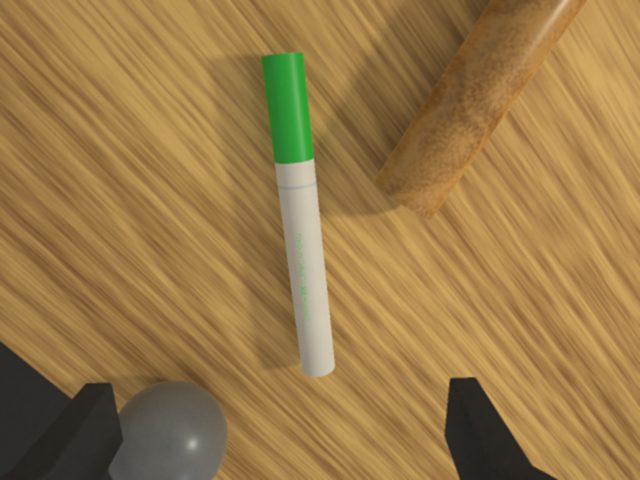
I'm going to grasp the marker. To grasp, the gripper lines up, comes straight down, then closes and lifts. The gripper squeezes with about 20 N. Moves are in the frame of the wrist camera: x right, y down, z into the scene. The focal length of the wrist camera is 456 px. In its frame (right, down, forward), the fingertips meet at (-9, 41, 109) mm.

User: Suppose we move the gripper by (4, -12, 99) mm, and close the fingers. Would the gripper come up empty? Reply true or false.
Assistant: false
